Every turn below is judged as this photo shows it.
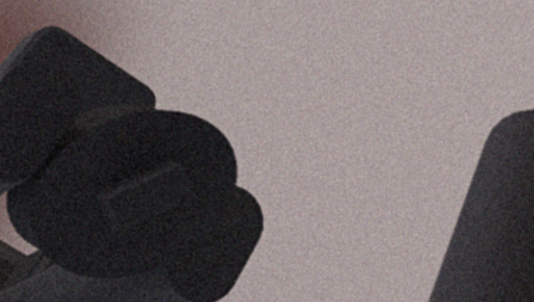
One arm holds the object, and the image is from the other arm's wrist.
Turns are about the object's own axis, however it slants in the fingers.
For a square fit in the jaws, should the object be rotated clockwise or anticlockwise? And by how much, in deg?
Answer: 31.6° anticlockwise
